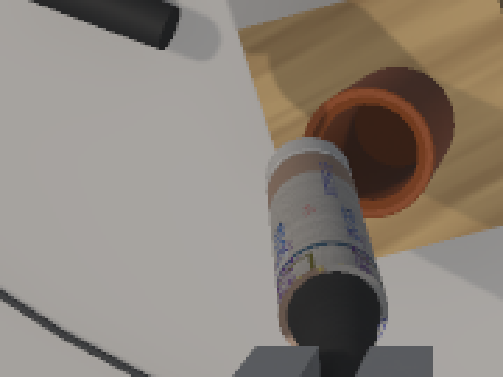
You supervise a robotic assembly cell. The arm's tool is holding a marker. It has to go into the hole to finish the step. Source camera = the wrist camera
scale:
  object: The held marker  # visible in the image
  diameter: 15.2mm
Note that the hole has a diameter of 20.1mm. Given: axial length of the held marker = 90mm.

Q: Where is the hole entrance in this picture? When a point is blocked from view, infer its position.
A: (368, 154)
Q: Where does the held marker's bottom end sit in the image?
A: (308, 174)
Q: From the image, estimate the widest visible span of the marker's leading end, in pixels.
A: 73 px
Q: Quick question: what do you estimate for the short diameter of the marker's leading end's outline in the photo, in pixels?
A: 67 px
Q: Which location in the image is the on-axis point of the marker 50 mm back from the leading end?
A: (329, 286)
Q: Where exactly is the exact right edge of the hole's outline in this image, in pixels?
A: (417, 154)
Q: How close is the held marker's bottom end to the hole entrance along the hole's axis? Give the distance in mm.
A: Unclear from nearly end-on: about 7 to 33 mm. A side view would help.
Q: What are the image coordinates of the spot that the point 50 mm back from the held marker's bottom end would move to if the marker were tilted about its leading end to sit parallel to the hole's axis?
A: (236, 236)
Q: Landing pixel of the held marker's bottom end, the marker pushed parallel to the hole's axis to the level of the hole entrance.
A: (333, 153)
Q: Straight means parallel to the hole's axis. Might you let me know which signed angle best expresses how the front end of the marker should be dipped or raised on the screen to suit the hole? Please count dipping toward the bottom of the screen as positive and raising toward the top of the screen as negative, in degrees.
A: +9°
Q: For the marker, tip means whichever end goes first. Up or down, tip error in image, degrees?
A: Up 9°
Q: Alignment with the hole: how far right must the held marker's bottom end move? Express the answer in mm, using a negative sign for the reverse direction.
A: 7
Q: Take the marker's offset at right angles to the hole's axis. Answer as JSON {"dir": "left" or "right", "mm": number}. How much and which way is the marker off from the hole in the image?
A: {"dir": "left", "mm": 7}
